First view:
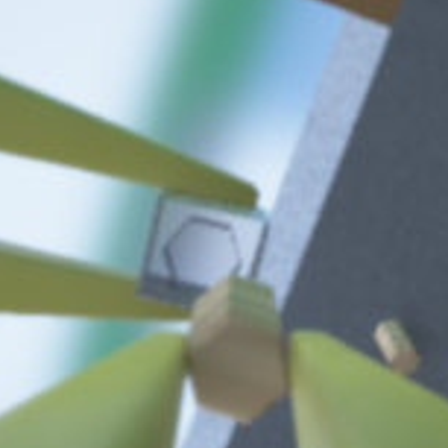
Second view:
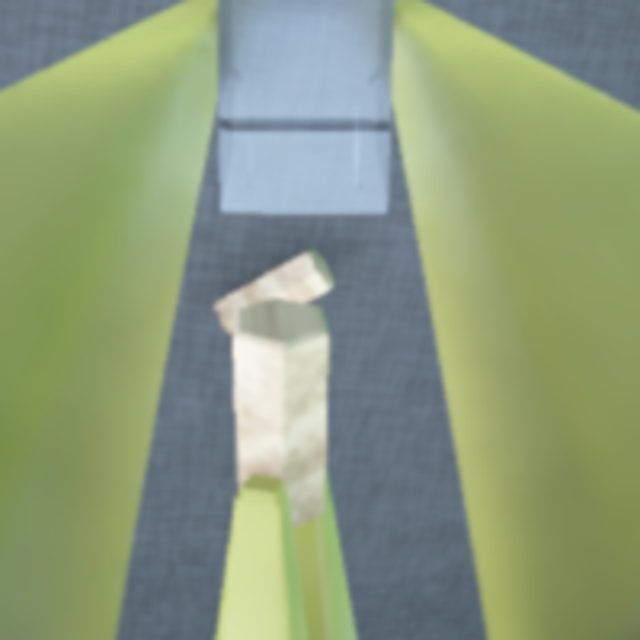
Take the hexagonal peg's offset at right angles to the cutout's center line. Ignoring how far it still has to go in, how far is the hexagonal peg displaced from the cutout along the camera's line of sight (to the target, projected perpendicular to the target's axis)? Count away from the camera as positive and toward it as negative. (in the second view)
+9.1 mm
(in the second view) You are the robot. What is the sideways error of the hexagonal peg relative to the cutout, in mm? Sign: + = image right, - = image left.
-3.7 mm
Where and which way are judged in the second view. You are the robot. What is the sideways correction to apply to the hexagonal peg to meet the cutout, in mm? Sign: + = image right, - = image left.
+3.7 mm
